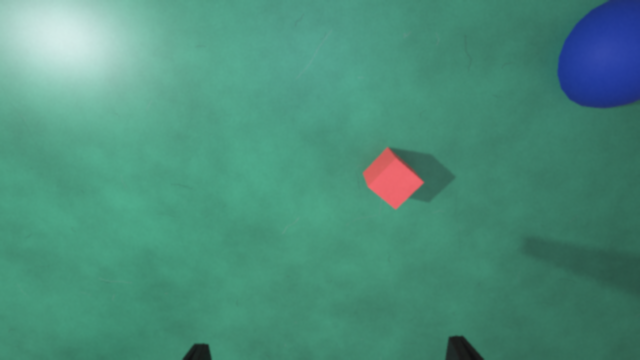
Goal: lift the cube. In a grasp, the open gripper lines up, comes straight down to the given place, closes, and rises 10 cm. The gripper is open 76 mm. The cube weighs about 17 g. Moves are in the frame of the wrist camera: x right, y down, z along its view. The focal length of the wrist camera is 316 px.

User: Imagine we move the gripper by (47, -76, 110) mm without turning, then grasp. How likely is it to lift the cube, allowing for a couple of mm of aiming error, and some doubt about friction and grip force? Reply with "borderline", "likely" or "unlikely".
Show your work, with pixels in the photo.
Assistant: Open fingertips: (337, 152) and (450, 148)
Their height above the table: 17 mm
Way in: clear.
The fingers overlap it by 9 mm from their tips.
They only catch its edge, so the first finger pushes it aside.
Answer: unlikely

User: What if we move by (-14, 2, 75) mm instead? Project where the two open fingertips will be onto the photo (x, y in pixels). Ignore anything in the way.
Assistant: (233, 284) and (368, 280)

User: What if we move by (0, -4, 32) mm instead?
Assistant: (237, 304) and (416, 298)
